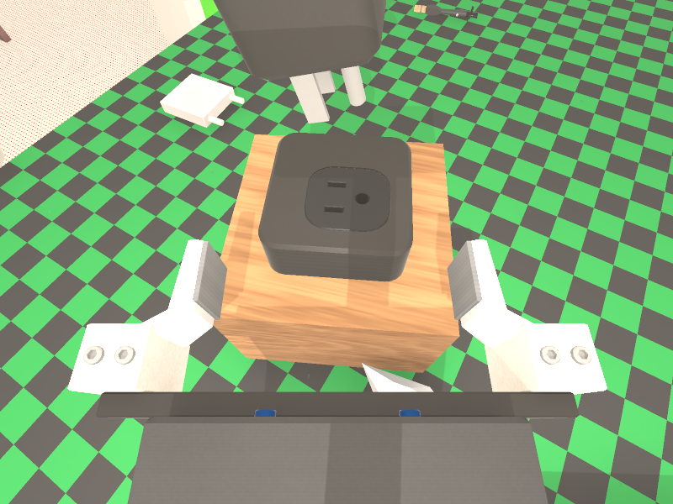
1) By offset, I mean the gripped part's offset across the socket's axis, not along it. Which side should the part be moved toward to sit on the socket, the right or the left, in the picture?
right

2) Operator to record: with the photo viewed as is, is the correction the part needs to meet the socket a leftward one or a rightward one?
Rightward

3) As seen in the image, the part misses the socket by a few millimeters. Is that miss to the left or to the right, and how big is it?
To the left, 3.2 mm

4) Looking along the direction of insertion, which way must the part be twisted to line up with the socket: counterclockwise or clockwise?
counterclockwise

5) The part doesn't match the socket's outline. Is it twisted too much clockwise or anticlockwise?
clockwise

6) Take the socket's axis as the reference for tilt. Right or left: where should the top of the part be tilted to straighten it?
right
